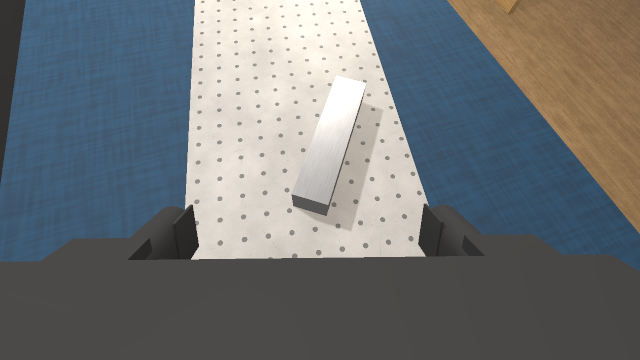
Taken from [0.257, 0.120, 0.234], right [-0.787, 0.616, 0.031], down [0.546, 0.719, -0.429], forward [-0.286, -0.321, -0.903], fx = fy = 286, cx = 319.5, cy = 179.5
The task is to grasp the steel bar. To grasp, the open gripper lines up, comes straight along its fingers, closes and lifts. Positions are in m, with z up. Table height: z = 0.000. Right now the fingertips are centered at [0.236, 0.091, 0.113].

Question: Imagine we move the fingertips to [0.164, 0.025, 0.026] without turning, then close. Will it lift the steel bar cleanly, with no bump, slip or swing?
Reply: No.
